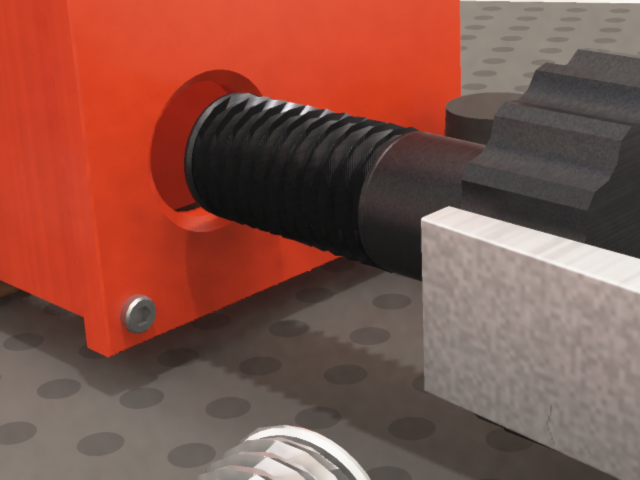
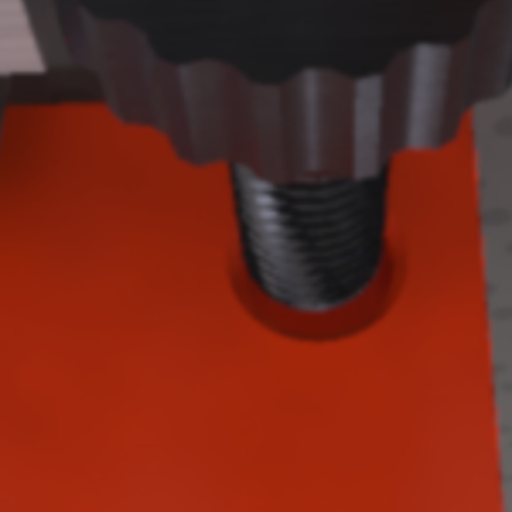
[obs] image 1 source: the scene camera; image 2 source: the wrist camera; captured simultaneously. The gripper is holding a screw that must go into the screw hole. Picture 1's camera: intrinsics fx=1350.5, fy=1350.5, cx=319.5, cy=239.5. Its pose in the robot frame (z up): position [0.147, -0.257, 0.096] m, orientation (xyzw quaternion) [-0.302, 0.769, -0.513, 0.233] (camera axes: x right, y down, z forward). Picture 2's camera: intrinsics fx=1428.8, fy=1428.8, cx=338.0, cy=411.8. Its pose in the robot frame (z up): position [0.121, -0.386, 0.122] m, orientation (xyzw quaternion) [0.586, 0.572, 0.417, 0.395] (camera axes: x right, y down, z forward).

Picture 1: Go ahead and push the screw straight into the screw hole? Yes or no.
Yes. It's lined up and straight, so guide it straight in.
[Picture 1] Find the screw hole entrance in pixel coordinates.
(213, 151)
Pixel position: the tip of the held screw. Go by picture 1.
(230, 154)
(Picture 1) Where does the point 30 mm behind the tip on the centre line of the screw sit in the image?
(374, 193)
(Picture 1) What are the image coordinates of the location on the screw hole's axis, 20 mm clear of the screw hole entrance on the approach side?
(304, 176)
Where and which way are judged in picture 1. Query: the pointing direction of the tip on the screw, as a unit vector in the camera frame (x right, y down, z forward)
[-0.71, -0.22, 0.67]
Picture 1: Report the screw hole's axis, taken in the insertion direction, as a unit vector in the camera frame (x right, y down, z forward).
[-0.71, -0.23, 0.67]
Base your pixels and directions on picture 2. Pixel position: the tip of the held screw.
(312, 248)
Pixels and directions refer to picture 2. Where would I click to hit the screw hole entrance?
(317, 258)
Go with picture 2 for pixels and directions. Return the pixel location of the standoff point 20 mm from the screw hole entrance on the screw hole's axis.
(315, 188)
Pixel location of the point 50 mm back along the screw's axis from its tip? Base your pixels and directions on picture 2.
(304, 35)
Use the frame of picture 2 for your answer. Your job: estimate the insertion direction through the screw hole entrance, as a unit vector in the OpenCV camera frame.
[0.00, 0.34, 0.94]
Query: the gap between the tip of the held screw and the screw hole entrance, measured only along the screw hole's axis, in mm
3 mm
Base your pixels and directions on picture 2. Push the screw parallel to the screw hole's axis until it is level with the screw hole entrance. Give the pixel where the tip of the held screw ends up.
(313, 258)
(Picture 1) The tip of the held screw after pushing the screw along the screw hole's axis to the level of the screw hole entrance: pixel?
(216, 150)
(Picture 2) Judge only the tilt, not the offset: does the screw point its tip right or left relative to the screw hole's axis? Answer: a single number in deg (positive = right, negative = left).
0
